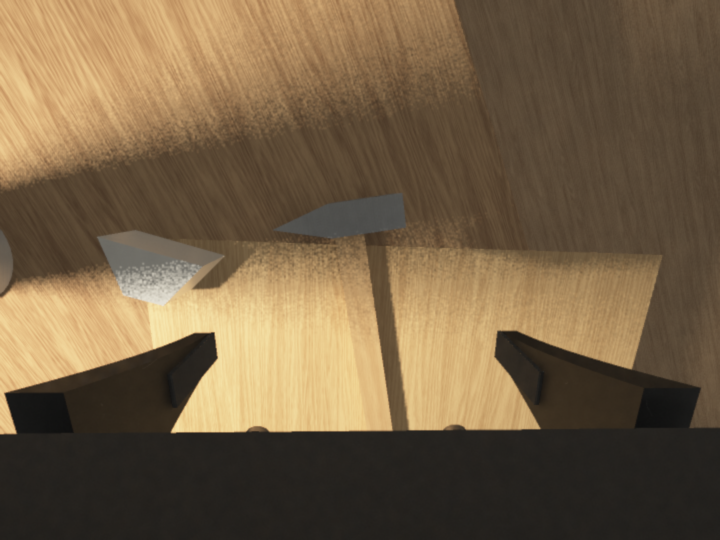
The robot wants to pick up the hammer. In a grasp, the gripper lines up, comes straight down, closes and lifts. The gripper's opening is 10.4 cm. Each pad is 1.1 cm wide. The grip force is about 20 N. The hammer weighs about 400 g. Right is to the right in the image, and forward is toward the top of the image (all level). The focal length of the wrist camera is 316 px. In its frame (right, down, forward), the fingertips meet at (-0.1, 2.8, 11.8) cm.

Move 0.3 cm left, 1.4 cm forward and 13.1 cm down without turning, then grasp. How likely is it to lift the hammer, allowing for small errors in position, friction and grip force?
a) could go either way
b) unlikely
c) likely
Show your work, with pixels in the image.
Open fingertips: (283, 248) and (419, 247)
Their height above the table: 1.5 cm
Way in: clear.
The fingers overlap it by 0.3 cm from their tips.
Width at the pads: 2.3 cm
Once gripped, the pads press on it about 10° from head-on.
Weight: about 400 g
Center of mass: (353, 234), 1.0 cm horizontally from the middle of where it's gripped
The pads can hold that.
Answer: c

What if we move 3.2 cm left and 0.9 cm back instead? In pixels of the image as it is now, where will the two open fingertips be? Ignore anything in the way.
(134, 366) and (409, 364)

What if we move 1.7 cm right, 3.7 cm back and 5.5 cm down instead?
(295, 359) and (477, 357)

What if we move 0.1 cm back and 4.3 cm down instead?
(253, 307) and (458, 306)

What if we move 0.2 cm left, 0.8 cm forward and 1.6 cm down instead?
(227, 308) and (477, 307)

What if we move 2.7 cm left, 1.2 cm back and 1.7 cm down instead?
(173, 352) and (413, 351)

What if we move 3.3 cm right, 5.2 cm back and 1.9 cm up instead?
(303, 505) and (595, 501)

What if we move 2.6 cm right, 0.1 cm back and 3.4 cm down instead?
(301, 312) and (518, 311)
